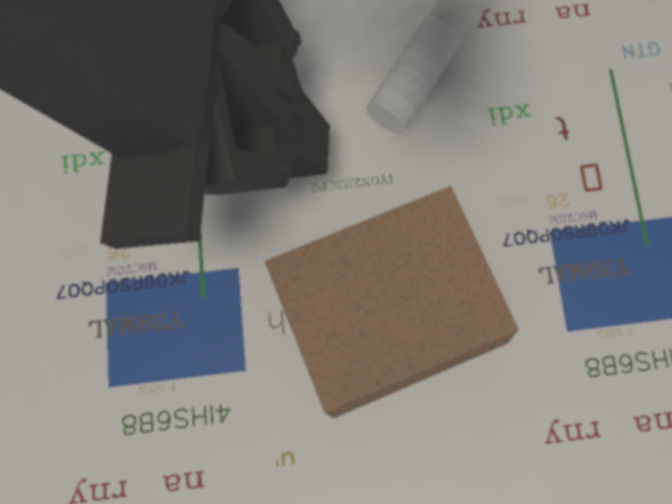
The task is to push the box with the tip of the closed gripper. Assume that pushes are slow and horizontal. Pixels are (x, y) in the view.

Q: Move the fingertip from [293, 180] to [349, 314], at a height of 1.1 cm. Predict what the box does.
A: It slides, and turns counterclockwise by about 30° (seen from above).
